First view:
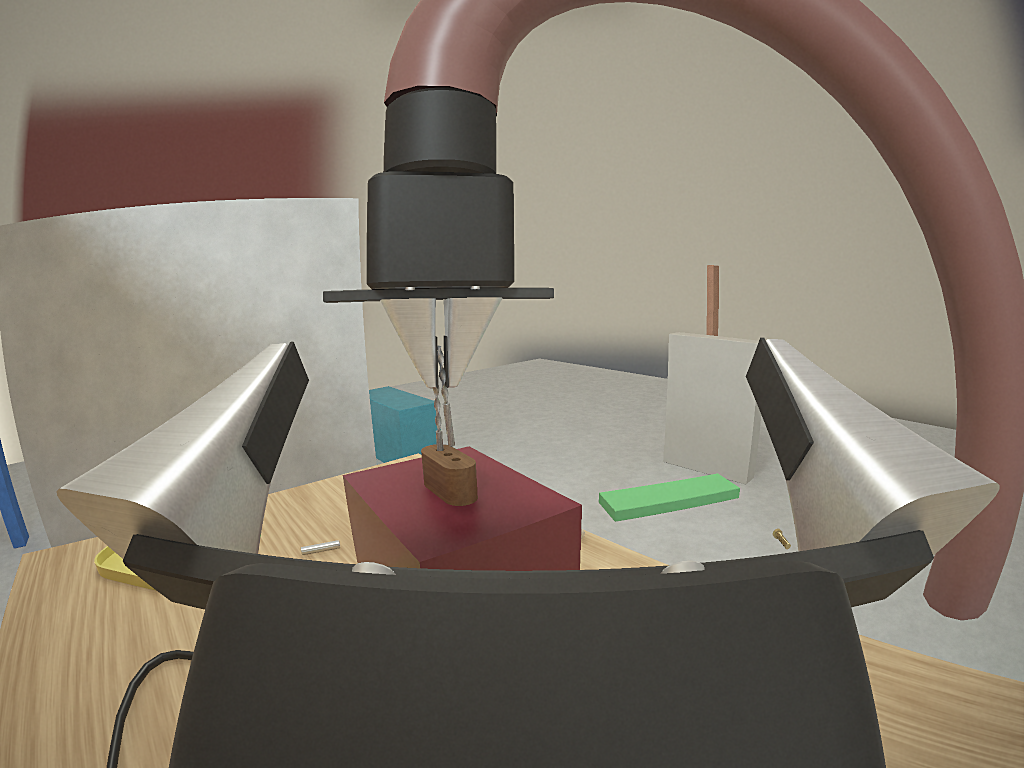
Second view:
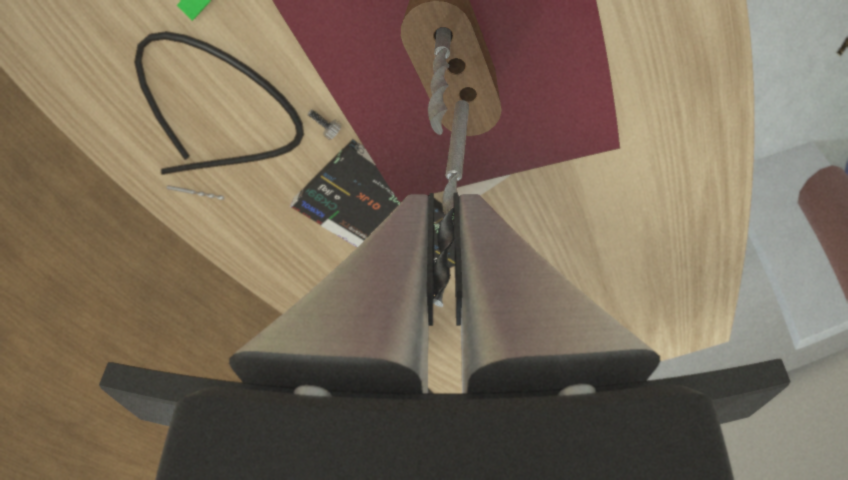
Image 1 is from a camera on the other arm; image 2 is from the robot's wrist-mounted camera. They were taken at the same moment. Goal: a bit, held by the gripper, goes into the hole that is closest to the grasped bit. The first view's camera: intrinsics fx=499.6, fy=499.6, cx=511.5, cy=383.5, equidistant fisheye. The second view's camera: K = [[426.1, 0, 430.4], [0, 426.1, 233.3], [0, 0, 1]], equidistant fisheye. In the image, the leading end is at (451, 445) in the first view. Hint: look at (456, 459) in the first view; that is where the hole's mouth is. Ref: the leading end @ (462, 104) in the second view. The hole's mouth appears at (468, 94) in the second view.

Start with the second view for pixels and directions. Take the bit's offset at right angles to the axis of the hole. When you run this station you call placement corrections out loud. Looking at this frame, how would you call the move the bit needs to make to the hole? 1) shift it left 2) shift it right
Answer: 2
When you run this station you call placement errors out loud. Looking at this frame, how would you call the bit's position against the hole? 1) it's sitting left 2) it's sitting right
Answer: 1
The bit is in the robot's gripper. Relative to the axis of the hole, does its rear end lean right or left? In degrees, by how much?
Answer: left, 5°
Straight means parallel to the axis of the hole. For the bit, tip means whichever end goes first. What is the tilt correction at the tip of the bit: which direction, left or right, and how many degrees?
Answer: Left, 5°
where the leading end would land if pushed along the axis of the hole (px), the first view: (452, 458)
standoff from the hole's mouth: 8.3 mm
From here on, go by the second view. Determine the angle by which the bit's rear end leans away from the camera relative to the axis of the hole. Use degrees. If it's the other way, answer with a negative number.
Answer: 9
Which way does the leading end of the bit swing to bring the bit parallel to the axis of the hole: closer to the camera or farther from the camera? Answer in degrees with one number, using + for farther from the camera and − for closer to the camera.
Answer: 9
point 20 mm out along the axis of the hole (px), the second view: (469, 132)
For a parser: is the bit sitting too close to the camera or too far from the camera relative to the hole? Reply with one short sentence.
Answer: It is too close to the camera.
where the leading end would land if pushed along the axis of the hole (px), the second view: (462, 90)
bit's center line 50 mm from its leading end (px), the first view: (441, 365)
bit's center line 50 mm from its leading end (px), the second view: (443, 256)
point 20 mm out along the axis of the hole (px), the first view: (454, 427)
